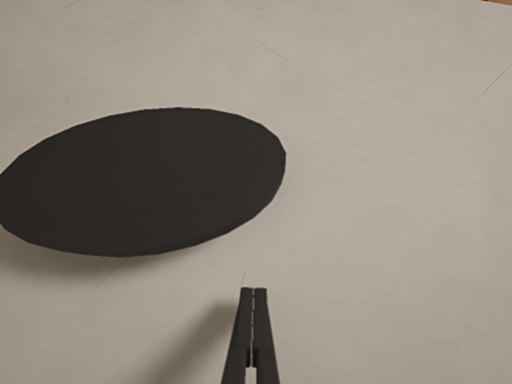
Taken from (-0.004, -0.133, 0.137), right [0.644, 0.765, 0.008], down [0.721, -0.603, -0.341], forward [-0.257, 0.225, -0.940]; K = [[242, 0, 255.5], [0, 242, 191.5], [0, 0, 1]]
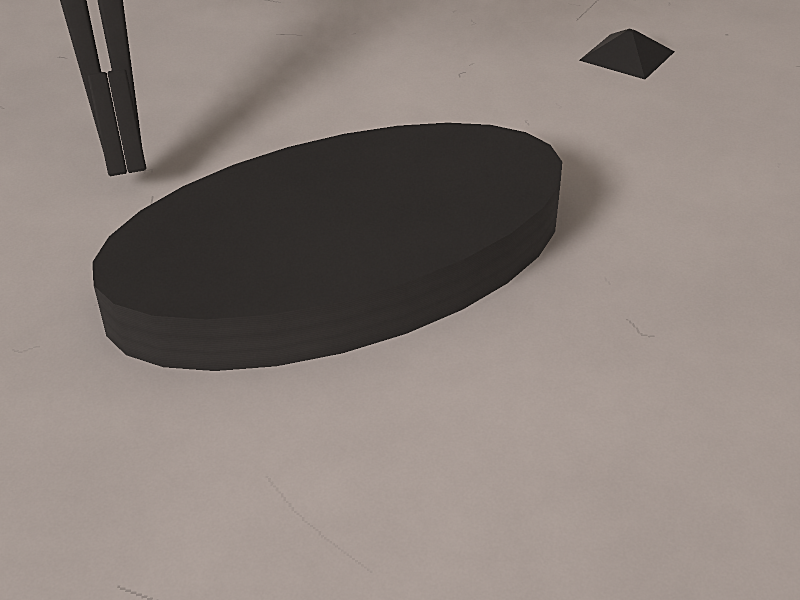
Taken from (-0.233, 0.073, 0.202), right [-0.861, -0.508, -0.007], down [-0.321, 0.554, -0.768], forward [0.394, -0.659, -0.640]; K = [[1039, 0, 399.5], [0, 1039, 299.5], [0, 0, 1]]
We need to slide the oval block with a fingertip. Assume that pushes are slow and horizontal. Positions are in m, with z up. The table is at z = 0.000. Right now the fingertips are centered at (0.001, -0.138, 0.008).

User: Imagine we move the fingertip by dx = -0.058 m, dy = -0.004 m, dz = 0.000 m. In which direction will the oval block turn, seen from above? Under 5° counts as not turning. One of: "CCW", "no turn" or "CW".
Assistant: no turn

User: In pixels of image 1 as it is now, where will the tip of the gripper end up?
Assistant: (180, 213)
